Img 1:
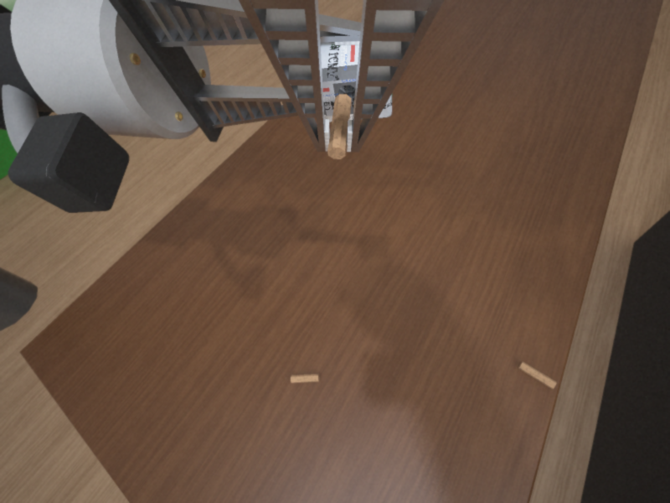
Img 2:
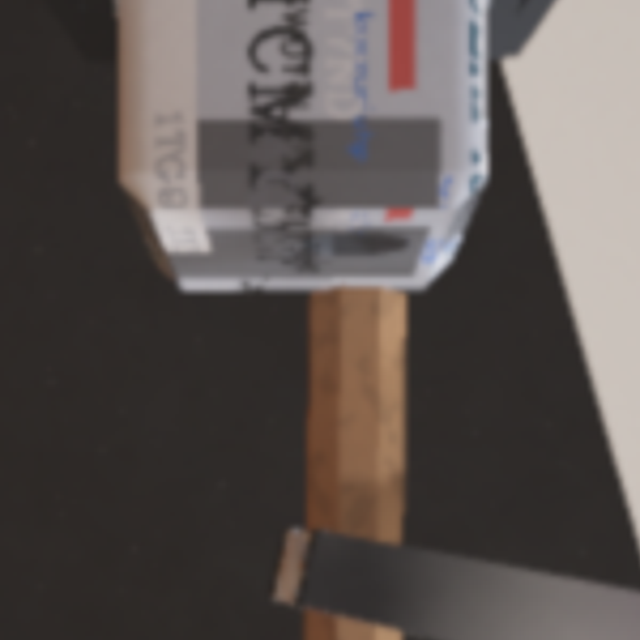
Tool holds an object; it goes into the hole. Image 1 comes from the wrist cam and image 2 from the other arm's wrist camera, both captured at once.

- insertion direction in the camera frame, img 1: [0.05, -0.92, 0.40]
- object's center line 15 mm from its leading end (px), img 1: (339, 127)
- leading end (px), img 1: (343, 100)
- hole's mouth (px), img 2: (355, 244)
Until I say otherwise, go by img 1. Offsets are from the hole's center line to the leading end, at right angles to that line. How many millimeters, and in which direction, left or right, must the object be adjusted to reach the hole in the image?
1.6 mm, right
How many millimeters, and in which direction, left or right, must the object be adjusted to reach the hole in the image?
1.6 mm, right
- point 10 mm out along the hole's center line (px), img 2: (356, 374)
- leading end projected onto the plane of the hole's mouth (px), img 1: (343, 93)
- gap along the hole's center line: 4.3 mm
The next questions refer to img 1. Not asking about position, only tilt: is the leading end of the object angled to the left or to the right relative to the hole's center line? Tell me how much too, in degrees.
3.1 degrees right
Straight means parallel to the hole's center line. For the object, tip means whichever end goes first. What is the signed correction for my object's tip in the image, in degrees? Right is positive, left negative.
-3.1°
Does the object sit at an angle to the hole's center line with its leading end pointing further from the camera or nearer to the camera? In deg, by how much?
1.8 degrees nearer
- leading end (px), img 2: (356, 296)
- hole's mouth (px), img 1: (347, 93)
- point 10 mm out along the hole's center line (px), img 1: (346, 110)
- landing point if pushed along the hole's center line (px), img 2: (356, 239)
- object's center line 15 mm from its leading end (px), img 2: (354, 494)
